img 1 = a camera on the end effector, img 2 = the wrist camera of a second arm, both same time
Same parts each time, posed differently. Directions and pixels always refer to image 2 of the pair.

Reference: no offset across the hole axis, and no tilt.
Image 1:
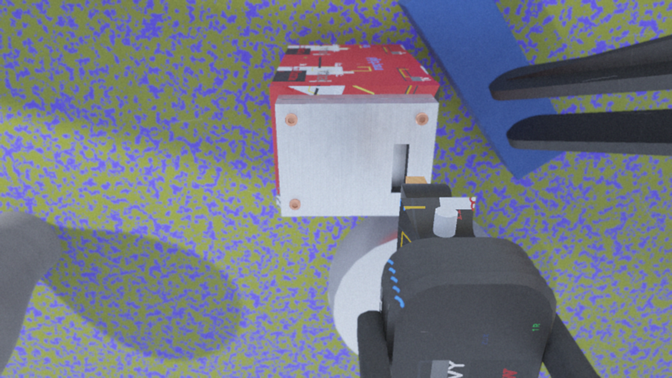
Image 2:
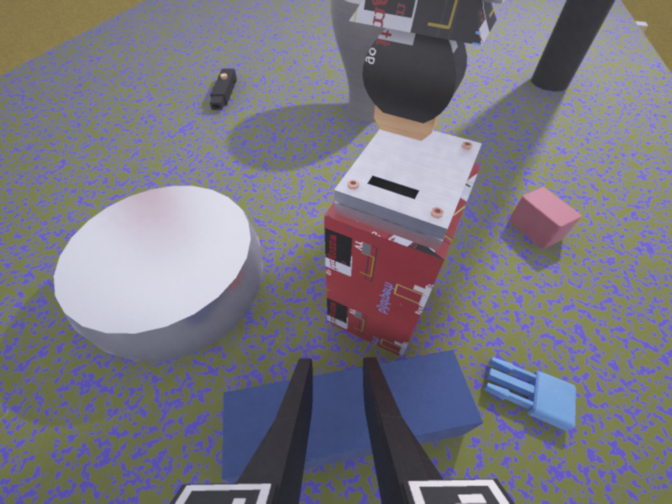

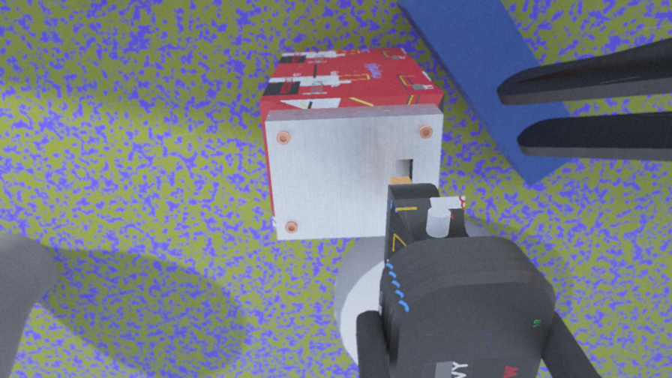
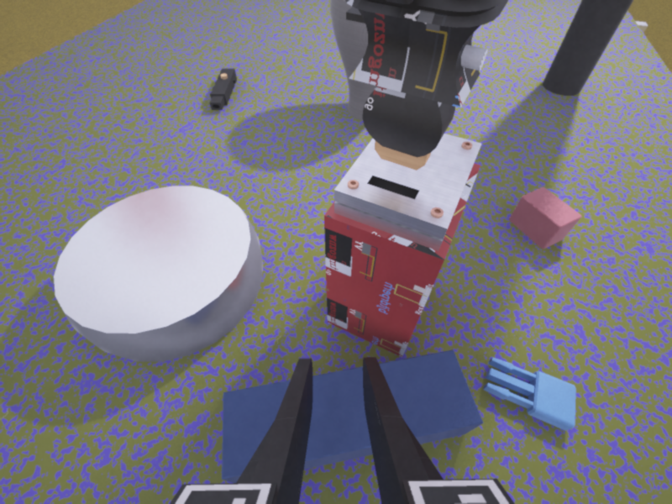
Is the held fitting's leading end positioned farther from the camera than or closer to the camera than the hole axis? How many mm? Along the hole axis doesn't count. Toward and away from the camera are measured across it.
4.2 mm farther
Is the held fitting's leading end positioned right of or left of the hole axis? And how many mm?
1.0 mm right
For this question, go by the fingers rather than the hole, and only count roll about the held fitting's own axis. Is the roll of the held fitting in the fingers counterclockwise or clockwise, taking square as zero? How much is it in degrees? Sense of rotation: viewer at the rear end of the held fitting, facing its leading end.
0°
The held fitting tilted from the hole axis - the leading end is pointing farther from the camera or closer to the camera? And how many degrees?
5° farther
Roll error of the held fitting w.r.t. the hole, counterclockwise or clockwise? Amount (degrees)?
2° clockwise

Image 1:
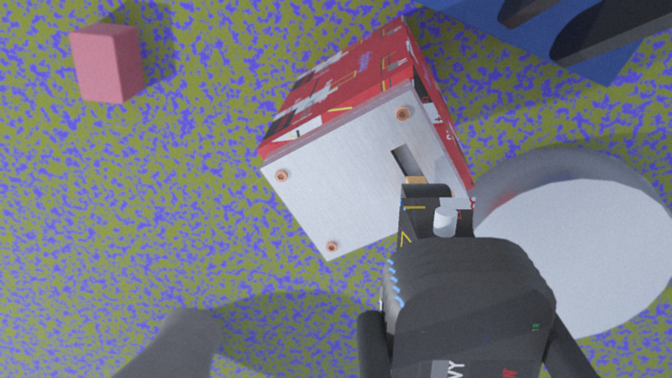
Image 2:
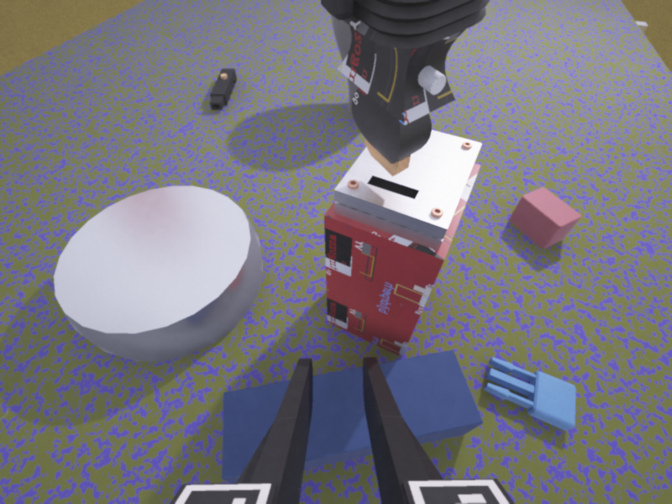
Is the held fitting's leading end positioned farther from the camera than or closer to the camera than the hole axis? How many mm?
4.8 mm farther
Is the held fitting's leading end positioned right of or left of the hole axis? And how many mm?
4.4 mm left
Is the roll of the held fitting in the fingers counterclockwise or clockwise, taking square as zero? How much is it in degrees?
0°
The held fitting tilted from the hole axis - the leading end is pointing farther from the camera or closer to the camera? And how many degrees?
7° farther
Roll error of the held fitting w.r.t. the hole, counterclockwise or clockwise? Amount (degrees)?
31° clockwise

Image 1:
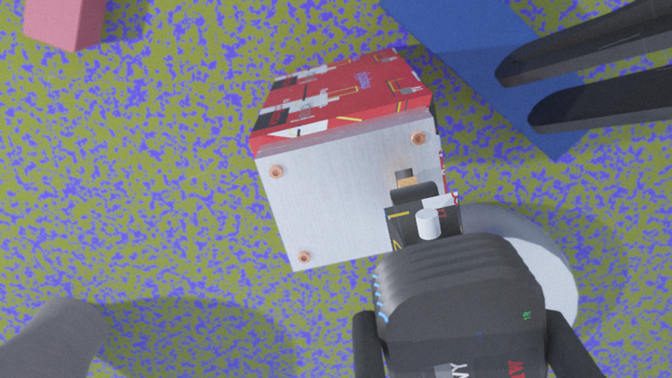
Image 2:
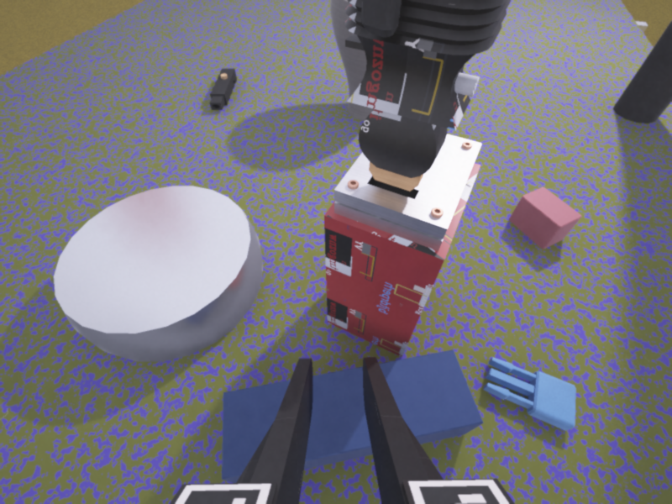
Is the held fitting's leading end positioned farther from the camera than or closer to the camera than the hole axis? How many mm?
0.1 mm farther
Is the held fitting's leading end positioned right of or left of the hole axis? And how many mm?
0.0 mm
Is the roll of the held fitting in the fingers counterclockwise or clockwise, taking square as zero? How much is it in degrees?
14° counterclockwise
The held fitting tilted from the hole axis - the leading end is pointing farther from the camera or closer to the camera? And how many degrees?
0°
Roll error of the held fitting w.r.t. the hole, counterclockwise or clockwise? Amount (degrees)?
0°

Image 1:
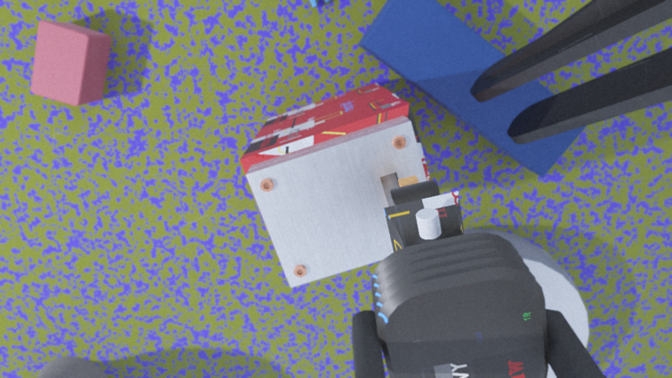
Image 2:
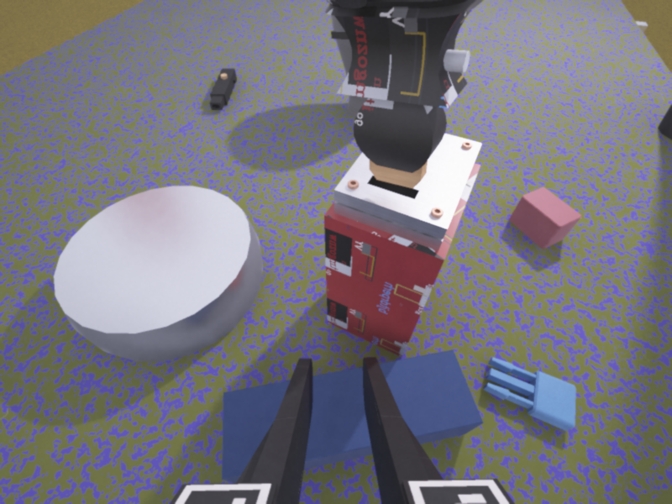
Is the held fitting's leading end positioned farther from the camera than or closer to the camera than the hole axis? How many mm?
4.6 mm closer
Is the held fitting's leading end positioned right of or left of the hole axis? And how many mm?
1.0 mm right
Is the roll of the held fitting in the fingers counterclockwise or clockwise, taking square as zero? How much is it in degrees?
14° counterclockwise
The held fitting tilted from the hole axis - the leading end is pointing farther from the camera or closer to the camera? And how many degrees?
5° closer
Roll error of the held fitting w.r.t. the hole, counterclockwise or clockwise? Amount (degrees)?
4° clockwise

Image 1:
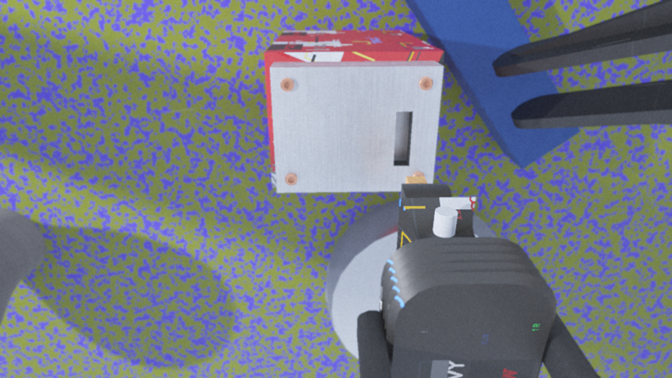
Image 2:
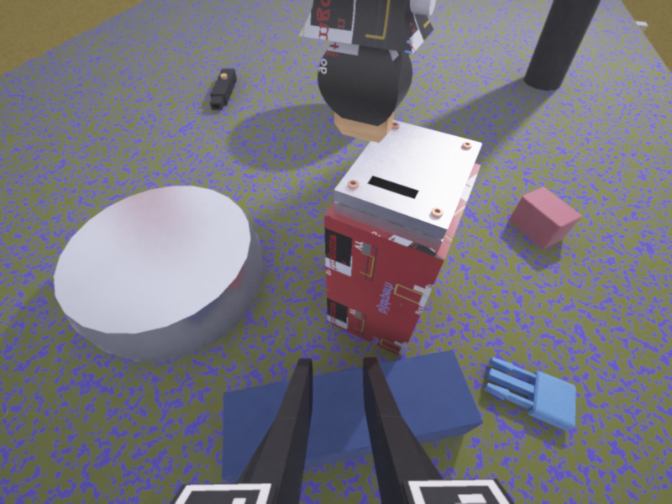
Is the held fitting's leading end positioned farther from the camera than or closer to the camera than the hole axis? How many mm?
4.1 mm farther
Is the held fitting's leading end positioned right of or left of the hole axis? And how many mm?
13.7 mm left
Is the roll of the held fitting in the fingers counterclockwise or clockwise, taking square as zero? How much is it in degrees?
0°
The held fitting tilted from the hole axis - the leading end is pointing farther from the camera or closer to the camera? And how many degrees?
1° closer
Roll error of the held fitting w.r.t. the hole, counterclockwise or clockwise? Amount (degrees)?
0°
